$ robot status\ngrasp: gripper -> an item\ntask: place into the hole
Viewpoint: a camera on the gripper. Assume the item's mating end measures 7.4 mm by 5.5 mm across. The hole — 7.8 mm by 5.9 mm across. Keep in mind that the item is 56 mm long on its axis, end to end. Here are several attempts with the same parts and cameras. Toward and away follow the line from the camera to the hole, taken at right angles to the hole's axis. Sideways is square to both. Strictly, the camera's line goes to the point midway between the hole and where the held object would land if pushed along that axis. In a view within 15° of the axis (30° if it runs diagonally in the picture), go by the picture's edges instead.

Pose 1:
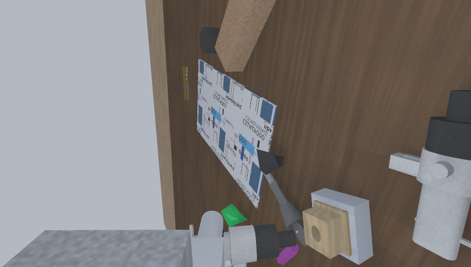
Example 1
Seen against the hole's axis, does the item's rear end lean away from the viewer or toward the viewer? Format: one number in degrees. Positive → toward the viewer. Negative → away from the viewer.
-14
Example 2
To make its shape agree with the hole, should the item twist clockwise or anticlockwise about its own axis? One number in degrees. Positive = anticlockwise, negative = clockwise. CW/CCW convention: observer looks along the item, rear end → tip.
-3
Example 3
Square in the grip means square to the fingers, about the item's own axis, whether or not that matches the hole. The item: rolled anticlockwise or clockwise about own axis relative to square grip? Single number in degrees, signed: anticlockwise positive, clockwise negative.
+16
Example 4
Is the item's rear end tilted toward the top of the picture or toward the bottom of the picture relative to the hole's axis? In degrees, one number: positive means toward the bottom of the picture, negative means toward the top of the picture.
-15
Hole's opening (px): (315, 233)
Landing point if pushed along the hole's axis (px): (308, 231)

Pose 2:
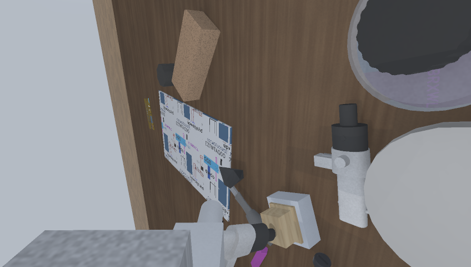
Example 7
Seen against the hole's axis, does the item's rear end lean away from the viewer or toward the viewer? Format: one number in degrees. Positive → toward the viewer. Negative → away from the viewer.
+17
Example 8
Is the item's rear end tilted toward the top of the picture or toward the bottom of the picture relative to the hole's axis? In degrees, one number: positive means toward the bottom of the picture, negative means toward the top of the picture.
-14
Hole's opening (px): (272, 230)
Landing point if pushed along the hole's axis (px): (273, 233)
